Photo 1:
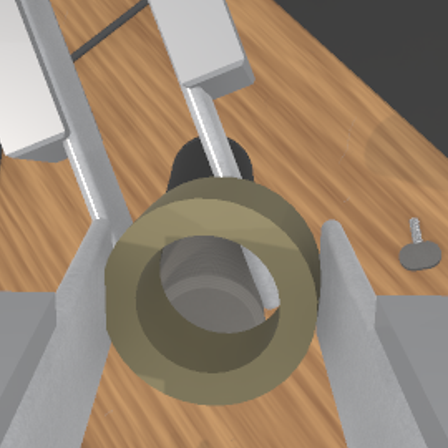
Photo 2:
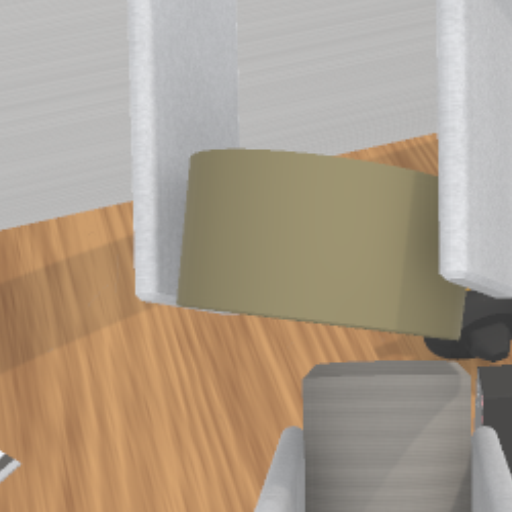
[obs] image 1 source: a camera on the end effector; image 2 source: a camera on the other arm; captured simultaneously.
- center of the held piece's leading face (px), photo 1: (223, 272)
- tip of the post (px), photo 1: (206, 335)
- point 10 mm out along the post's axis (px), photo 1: (205, 356)
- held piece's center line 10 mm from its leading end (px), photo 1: (215, 289)
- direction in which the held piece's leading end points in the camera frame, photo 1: [0.16, -0.28, 0.95]
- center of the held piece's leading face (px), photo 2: (319, 323)
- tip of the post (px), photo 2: (386, 363)
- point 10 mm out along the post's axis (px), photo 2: (384, 294)
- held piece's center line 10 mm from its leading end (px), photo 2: (327, 247)
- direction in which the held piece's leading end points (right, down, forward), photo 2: [-0.12, 0.98, 0.13]
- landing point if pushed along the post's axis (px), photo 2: (320, 361)
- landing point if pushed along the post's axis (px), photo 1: (223, 264)

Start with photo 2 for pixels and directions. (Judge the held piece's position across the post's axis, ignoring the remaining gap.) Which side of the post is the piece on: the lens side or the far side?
the lens side

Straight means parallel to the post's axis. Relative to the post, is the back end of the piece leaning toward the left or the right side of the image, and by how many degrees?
Toward the right side, 8 degrees

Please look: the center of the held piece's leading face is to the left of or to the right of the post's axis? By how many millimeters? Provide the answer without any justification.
left, 9.1 mm

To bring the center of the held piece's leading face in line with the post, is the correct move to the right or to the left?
right

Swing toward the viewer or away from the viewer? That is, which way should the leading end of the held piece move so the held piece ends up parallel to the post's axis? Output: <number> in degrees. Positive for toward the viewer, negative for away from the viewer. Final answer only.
4

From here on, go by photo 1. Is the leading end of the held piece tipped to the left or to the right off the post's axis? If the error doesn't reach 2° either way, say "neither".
right

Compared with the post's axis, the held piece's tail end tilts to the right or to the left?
left

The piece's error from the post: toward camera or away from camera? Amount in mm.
Toward camera, 15.2 mm.

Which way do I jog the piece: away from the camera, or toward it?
away
